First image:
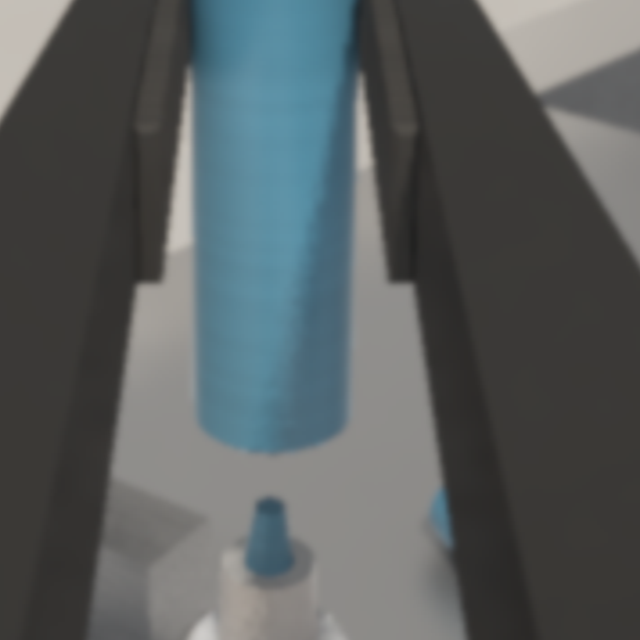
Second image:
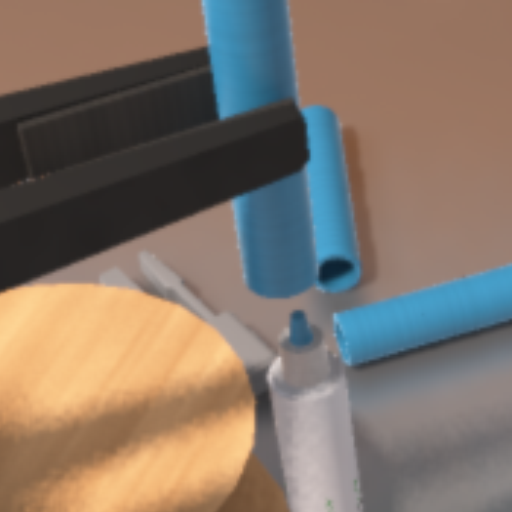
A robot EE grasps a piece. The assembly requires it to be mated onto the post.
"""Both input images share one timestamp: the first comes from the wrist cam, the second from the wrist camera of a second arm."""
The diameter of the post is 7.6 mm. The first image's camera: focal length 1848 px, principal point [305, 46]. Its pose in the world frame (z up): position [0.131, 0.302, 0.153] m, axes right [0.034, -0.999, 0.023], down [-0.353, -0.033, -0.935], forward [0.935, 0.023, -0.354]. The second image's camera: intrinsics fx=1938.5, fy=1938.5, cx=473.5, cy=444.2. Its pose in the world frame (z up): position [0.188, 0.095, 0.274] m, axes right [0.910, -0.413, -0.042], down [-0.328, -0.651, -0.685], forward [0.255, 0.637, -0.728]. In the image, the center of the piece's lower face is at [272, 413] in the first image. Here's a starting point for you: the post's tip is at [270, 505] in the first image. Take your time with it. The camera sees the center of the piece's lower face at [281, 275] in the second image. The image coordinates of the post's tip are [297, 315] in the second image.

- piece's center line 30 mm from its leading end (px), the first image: [274, 11]
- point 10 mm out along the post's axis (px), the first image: [272, 387]
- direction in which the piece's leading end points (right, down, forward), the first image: [-0.01, 0.94, 0.33]
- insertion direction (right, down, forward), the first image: [-0.02, 0.94, 0.35]
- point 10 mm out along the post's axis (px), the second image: [290, 265]
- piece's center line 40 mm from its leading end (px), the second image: [251, 48]
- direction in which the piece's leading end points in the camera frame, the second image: [0.03, 0.70, 0.71]
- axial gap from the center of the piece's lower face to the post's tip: 9 mm
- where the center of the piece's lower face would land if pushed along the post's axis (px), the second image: [288, 318]
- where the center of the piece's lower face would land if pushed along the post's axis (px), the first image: [270, 519]
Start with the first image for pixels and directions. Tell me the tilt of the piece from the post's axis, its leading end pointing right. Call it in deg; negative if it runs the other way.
+1
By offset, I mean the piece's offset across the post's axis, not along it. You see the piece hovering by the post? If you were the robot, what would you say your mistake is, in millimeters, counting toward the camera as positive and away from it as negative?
+2 mm
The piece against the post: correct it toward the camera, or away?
away
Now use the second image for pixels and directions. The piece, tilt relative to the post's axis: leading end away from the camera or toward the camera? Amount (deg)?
toward, 1°
